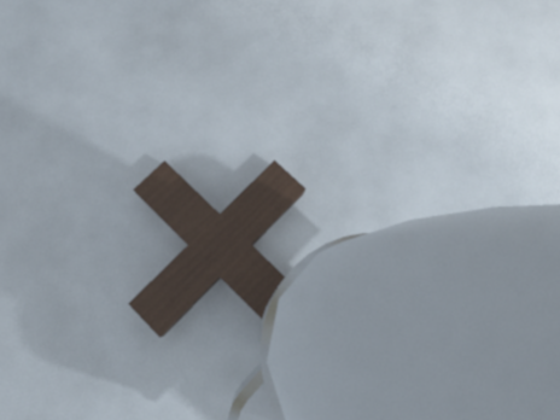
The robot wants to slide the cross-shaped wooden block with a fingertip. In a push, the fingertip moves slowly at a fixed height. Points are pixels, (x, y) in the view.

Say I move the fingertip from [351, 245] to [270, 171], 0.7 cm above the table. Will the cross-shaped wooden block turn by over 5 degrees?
Yes
